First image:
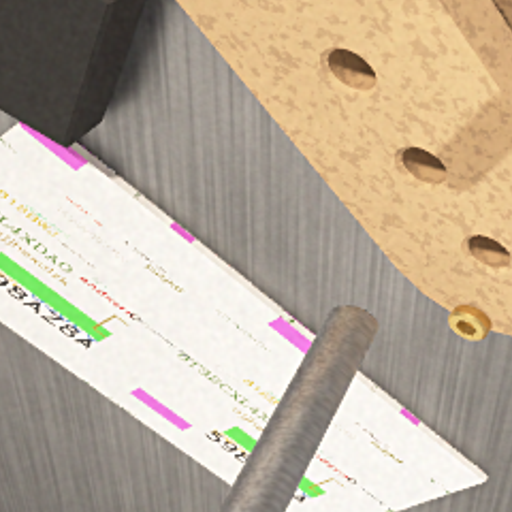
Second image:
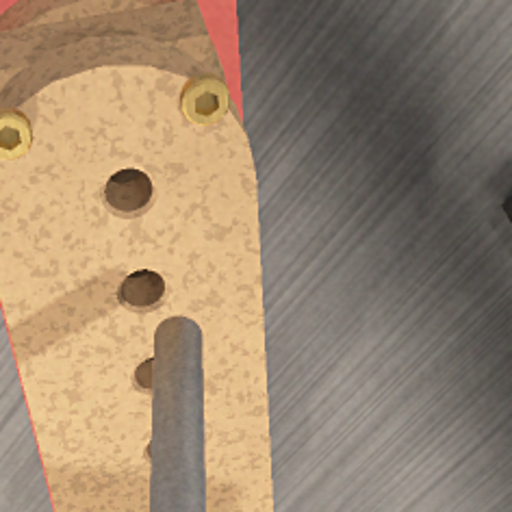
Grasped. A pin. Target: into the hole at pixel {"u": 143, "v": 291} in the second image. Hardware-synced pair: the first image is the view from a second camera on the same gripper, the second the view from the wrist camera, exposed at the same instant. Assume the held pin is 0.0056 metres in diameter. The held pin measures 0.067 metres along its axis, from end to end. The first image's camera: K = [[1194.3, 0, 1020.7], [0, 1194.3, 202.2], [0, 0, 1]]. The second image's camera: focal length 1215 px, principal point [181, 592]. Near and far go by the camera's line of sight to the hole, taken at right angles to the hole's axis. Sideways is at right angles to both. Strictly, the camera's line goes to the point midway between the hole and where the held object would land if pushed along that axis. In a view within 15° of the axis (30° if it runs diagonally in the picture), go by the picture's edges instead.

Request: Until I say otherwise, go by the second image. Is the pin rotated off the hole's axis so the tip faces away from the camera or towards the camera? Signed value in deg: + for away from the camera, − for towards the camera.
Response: 7
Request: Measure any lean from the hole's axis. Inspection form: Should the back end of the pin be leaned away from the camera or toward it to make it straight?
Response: The back end should be leaned 7° away from the camera.
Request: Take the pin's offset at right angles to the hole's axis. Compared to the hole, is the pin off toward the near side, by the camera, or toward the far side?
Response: Toward the near side, 7.2 mm.
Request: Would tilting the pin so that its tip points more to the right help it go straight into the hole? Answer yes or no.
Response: no
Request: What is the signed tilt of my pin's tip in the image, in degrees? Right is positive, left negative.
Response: 8°
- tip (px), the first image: [355, 318]
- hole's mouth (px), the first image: [421, 168]
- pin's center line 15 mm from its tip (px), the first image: [299, 423]
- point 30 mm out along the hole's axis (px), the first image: [265, 341]
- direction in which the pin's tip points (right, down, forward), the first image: [0.00, -0.69, 0.73]
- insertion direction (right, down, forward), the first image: [0.17, -0.63, 0.75]
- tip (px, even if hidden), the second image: [178, 334]
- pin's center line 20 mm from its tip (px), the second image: [178, 442]
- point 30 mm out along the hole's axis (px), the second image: [179, 451]
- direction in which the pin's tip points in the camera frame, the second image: [0.00, -0.71, 0.70]
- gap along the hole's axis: 18.7 mm
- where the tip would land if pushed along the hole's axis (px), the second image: [155, 239]
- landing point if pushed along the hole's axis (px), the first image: [441, 216]
